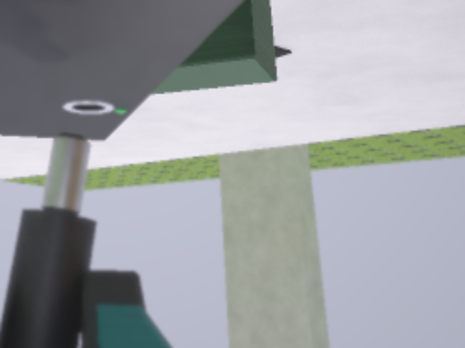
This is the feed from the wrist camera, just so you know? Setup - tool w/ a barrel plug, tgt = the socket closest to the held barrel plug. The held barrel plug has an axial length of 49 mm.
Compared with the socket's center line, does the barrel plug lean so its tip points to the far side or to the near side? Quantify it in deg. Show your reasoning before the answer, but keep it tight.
If it were straight, the barrel plug would be seen about 79° from end-on
It's seen about 78° from end-on
Its rear end leans 79 - 78 = 1° to the near side, so its tip points to the far side
=> 1° to the far side
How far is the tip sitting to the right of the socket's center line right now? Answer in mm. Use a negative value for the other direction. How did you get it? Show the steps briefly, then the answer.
Tip at (73, 136), socket at (88, 107)
Gap along the axis ≈ 8.8 mm
Pushed straight in, it lands at (75, 77)
Its miss has a component of 14.2 px left
Scale that way ≈ 6.18 px/mm
Offset = 14.2 / 6.18 = 2.3 mm
=> -2.3
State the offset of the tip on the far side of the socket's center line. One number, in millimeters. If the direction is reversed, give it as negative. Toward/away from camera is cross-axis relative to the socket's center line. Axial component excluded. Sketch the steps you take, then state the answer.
Tip at (73, 136), socket at (88, 107)
Gap along the axis ≈ 8.8 mm
Pushed straight in, it lands at (75, 77)
Its miss has a component of 29.4 px to the near side
Scale that way ≈ 1.56 px/mm
Offset = 29.4 / 1.56 = 18.8 mm
=> -18.8
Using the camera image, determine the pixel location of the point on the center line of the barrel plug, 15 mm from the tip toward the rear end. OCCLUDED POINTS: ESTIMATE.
(54, 247)
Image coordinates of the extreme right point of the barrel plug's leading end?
(86, 138)
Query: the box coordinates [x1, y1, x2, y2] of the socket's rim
[71, 103, 105, 111]
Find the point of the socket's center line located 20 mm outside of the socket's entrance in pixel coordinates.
(85, 228)
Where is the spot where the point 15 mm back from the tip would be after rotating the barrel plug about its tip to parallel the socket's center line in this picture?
(69, 248)
